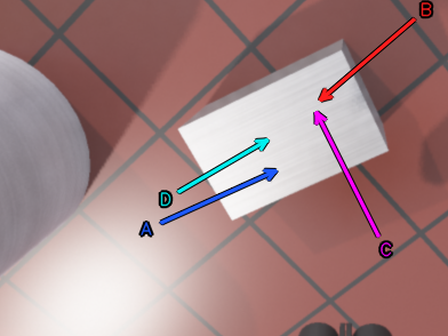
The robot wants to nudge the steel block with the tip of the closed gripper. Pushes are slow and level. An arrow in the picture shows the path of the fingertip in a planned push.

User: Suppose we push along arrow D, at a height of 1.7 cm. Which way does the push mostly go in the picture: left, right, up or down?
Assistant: right

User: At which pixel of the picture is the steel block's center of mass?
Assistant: (289, 126)

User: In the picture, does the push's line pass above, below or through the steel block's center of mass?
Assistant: Through it

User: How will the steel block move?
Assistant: It slides along with almost no turn.
